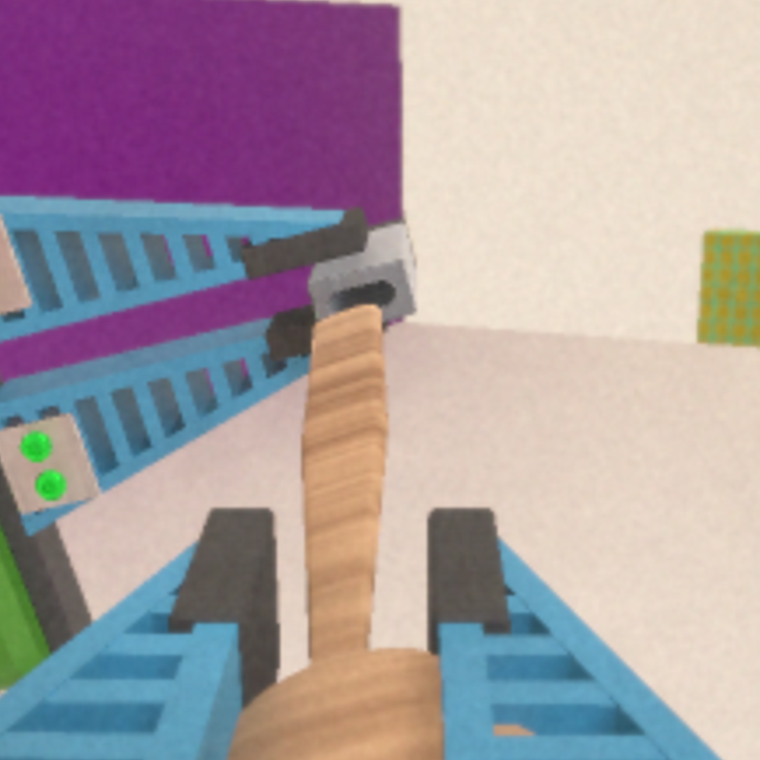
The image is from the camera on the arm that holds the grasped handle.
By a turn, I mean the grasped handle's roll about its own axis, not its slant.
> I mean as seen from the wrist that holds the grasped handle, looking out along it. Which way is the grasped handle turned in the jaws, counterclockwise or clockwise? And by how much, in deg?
18 degrees counterclockwise

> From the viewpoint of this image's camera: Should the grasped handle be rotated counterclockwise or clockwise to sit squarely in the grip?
clockwise
